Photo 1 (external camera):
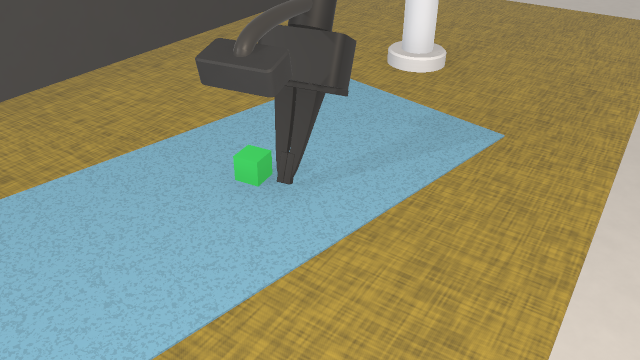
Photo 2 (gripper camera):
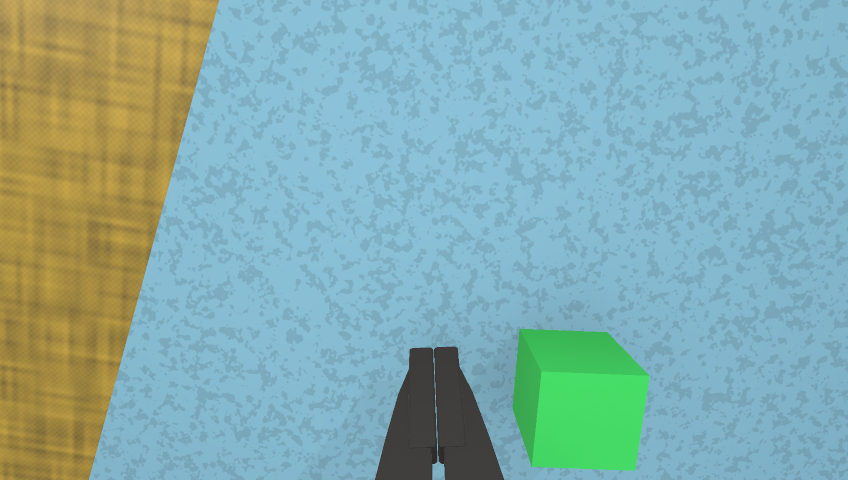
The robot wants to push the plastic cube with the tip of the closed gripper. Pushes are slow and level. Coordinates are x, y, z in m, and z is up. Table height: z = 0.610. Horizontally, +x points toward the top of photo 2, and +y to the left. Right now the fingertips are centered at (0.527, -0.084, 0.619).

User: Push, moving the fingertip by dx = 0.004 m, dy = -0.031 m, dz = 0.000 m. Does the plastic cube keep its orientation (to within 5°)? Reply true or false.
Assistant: false

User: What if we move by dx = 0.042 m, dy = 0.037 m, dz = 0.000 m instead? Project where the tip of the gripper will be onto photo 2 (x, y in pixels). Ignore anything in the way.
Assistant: (301, 214)

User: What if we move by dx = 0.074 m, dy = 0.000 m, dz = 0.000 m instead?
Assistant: (435, 92)

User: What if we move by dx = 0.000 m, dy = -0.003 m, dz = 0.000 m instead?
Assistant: (444, 356)

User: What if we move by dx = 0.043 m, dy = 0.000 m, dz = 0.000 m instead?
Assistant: (434, 213)
